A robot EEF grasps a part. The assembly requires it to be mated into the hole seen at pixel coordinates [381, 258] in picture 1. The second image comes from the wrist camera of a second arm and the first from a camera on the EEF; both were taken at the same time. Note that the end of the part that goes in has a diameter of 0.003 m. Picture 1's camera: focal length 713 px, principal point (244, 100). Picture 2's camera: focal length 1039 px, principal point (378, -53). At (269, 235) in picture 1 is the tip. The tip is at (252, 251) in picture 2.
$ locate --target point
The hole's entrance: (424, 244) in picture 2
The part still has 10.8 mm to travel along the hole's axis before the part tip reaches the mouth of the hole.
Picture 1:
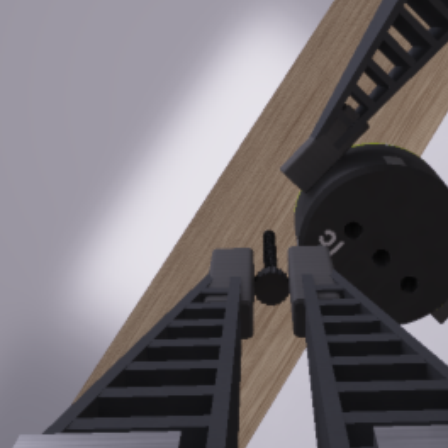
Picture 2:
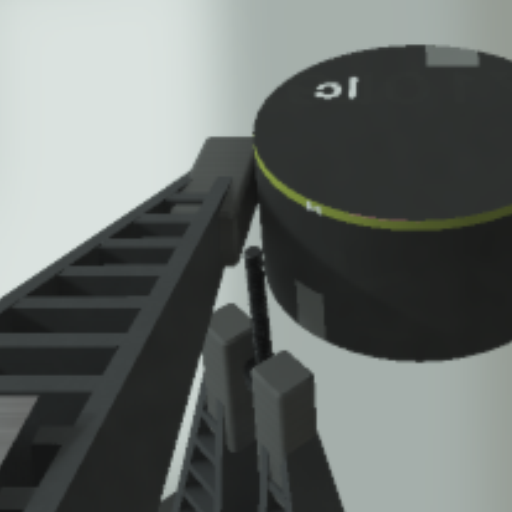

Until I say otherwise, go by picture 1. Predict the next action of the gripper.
Shift the part 24.6 mm right and 16.4 mm farther from the camera. Then guide it straight in.
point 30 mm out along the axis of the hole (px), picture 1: (406, 318)
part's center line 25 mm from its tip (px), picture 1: (271, 286)
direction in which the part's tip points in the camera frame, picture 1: [0.01, -0.21, 0.98]
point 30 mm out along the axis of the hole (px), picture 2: (426, 407)
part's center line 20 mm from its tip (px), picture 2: (263, 350)
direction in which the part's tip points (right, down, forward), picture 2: [-0.04, -0.92, -0.38]
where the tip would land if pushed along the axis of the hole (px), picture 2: (247, 193)
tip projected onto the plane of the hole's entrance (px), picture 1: (268, 218)
